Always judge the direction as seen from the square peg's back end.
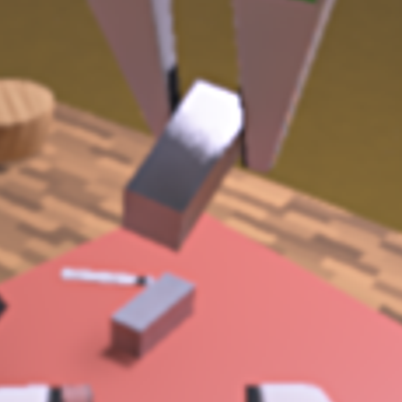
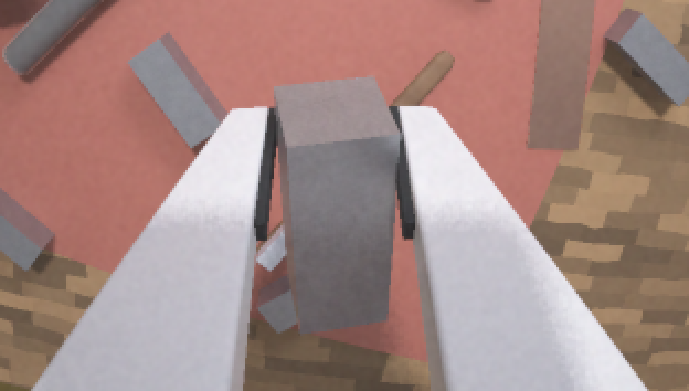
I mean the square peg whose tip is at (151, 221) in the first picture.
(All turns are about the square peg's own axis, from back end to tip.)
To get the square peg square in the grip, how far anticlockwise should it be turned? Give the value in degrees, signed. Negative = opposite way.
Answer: -10.4
